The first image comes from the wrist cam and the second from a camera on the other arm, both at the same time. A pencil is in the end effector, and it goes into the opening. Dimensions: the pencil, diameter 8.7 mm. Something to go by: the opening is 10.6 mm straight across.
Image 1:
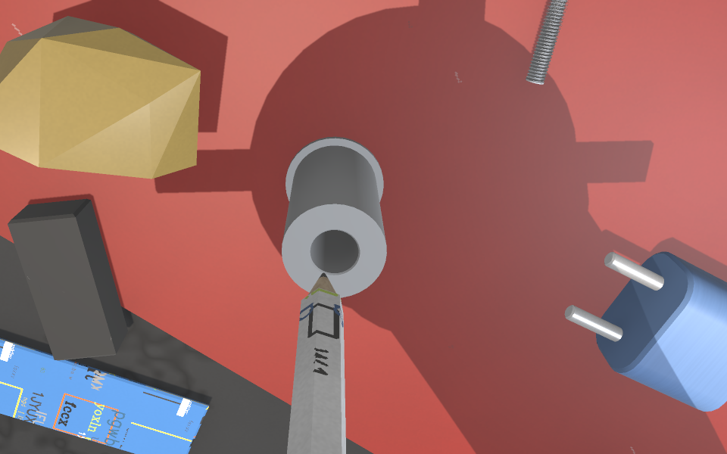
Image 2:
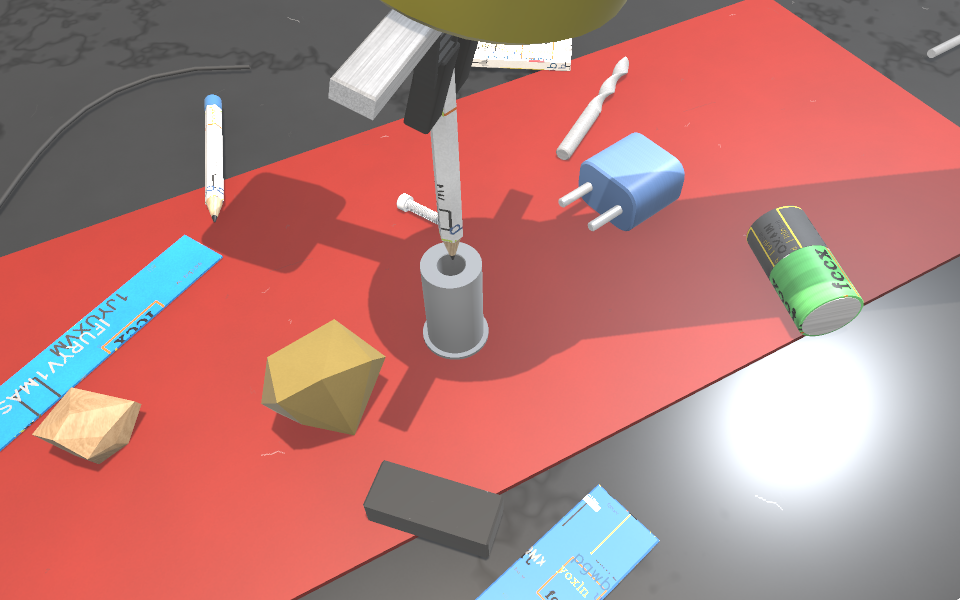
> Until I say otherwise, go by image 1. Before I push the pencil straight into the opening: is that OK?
Not yet. Move the pencil 2.2 mm to the right and 2.2 mm toward the viewer. Then guide it straight in.
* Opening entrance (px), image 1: (334, 252)
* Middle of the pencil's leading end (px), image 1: (323, 274)
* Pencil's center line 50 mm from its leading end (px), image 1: (317, 442)
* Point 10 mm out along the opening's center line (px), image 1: (334, 274)
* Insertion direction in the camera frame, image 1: [-0.04, -0.41, 0.91]
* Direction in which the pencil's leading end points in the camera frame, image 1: [-0.04, -0.41, 0.91]
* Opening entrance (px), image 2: (450, 264)
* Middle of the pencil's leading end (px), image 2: (452, 259)
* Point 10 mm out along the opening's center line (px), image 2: (449, 245)
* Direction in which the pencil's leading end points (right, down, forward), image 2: [0.02, 0.62, 0.79]
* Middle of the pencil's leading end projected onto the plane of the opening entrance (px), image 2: (453, 270)
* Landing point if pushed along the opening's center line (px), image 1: (324, 261)
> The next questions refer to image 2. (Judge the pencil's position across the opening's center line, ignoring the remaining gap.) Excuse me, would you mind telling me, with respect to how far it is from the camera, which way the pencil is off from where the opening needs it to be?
Too near the camera
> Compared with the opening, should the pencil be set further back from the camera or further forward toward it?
Further back
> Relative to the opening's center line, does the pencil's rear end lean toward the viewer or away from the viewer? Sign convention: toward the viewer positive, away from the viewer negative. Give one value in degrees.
0
